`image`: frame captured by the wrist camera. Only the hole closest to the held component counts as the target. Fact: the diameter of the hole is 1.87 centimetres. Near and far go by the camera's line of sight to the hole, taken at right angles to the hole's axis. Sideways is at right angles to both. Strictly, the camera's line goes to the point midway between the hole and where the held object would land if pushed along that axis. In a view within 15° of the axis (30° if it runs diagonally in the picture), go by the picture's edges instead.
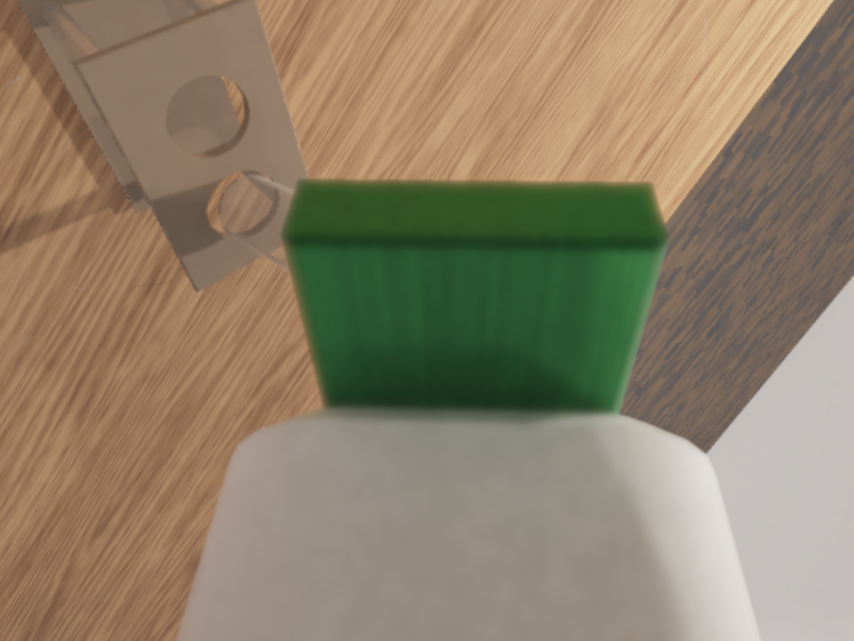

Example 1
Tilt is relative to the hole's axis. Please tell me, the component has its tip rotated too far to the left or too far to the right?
Too far to the left.
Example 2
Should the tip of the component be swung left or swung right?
It should be swung right.
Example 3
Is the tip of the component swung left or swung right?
It's swung left.
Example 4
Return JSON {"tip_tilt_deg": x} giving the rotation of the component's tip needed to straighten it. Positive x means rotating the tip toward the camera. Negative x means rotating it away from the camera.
{"tip_tilt_deg": 10}
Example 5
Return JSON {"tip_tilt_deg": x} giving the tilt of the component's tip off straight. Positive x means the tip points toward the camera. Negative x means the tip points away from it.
{"tip_tilt_deg": -10}
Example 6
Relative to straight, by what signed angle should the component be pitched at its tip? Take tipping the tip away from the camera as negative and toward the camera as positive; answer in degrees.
+10°
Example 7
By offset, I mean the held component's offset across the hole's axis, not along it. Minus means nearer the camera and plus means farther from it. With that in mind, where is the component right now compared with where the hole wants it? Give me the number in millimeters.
-0.9 mm
